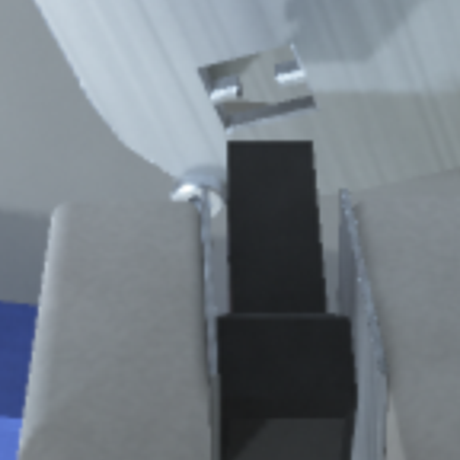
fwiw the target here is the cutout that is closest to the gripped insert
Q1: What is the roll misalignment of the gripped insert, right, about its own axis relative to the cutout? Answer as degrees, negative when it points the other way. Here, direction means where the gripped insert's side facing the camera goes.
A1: 19
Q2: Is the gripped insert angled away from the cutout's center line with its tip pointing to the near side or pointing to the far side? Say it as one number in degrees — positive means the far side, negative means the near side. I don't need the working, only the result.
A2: -1
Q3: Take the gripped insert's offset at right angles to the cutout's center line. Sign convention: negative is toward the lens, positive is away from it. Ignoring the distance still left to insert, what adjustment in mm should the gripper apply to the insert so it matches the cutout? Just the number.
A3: -1.6
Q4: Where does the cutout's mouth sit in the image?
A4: (259, 89)
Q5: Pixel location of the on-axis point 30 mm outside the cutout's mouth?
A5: (280, 384)
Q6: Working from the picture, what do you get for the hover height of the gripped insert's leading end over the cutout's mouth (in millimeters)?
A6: 7.5 mm
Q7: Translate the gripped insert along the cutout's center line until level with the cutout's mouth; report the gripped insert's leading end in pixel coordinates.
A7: (263, 101)
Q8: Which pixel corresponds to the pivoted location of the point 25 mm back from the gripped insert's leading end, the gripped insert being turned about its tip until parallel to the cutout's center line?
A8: (287, 427)
